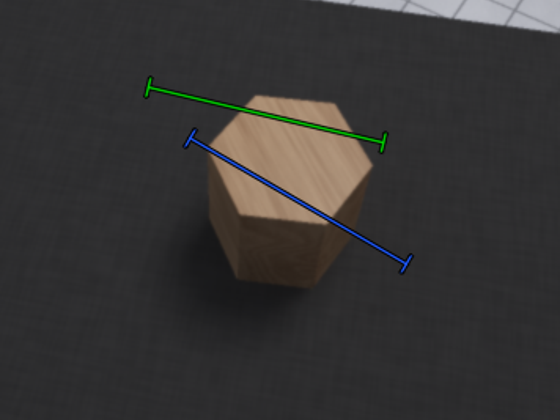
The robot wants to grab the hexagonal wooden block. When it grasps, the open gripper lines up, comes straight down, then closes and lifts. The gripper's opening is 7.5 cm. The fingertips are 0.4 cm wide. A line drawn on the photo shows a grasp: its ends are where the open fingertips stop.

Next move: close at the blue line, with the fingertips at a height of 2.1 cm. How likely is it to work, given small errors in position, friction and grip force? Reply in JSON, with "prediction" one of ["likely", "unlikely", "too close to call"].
{"prediction": "likely"}
